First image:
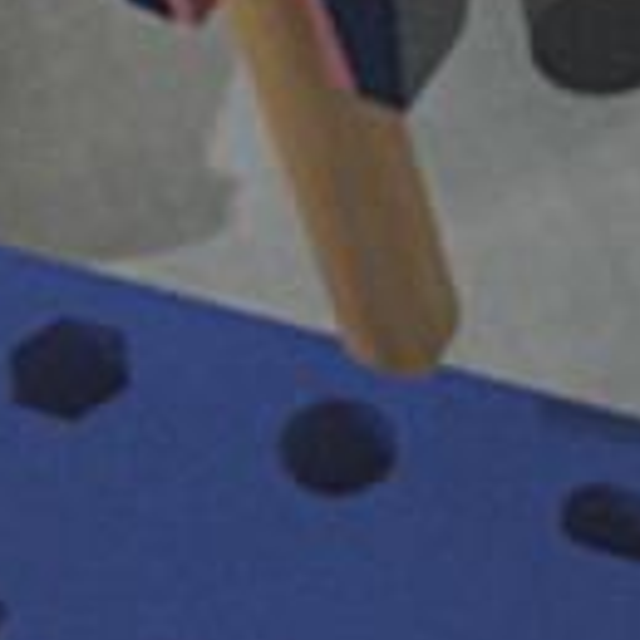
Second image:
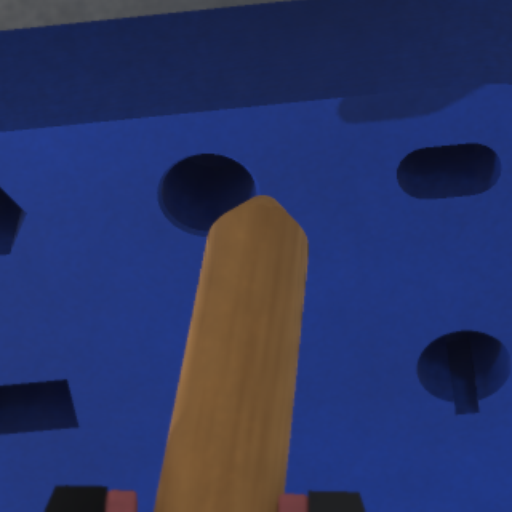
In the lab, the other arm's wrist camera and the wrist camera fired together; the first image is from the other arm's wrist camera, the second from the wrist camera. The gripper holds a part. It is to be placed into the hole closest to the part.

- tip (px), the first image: (415, 365)
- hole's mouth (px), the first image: (340, 443)
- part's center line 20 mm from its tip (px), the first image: (367, 217)
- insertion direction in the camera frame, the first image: [0.06, 0.45, 0.89]
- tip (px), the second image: (263, 208)
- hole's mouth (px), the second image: (208, 195)
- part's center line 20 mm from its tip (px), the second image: (244, 336)
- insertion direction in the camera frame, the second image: [-0.01, -0.48, 0.87]
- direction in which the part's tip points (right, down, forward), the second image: [0.07, -0.51, 0.86]
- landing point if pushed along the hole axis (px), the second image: (264, 160)
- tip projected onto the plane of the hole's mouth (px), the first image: (426, 427)

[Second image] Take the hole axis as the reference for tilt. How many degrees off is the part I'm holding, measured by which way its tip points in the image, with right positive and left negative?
4°

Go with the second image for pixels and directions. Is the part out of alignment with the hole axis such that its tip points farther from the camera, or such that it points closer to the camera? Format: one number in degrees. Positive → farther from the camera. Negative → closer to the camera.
-2

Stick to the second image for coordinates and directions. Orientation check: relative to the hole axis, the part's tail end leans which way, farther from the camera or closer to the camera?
farther

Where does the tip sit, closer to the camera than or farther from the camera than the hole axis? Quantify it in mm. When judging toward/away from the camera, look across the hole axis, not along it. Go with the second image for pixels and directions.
5.3 mm closer

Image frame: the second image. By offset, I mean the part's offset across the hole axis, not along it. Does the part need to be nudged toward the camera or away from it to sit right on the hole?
Away from it
